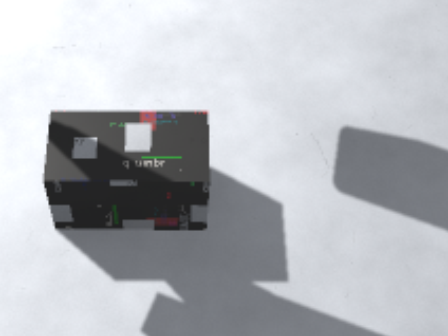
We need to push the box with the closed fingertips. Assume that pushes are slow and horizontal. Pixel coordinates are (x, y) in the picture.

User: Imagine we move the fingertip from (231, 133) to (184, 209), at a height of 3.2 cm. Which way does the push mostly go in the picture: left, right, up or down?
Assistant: down

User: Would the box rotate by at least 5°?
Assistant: Yes
